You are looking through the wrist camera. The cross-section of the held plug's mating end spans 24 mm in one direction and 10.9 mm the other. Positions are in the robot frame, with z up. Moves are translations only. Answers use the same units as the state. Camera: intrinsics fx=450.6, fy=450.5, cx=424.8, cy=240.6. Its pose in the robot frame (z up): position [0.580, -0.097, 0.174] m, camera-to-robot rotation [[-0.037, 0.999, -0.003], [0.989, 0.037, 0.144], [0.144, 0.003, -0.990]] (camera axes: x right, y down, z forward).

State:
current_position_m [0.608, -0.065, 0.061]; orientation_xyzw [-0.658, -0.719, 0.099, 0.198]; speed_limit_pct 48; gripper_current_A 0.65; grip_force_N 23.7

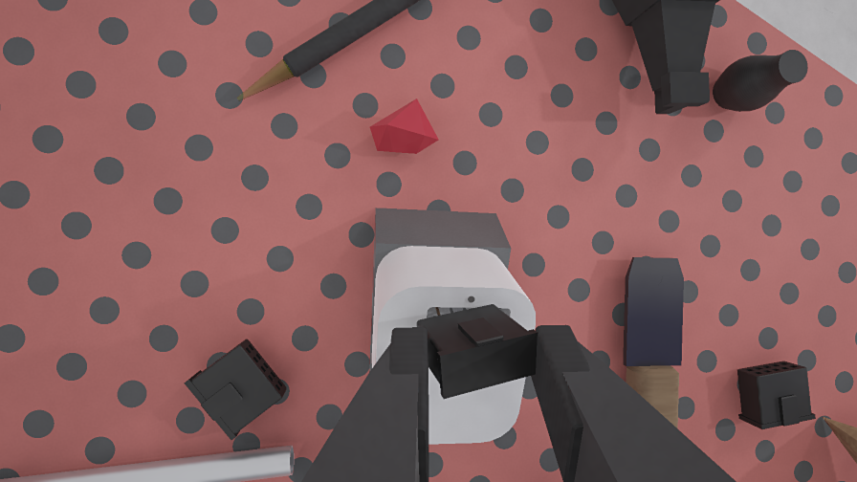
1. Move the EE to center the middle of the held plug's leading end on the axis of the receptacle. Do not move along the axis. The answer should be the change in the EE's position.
[0.001, 0.004, 0.000]
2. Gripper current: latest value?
0.65 A
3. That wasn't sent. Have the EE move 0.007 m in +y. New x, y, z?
[0.608, -0.058, 0.061]
